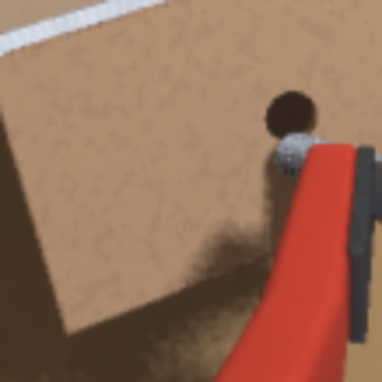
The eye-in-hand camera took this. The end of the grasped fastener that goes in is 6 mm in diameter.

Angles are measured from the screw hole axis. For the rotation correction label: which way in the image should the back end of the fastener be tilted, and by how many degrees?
Left, 14°

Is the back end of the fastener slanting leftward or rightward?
It slants rightward.

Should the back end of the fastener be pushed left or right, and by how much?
Left, 14°

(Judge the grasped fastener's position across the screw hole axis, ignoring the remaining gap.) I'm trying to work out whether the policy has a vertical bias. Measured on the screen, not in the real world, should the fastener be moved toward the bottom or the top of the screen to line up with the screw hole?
Top
